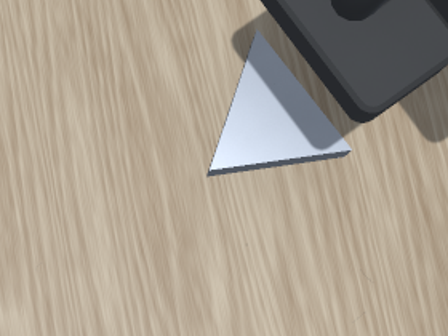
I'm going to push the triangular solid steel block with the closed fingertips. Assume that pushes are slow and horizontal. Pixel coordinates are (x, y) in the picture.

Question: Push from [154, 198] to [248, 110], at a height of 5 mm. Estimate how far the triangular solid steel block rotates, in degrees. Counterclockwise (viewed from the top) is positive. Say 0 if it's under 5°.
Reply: 0
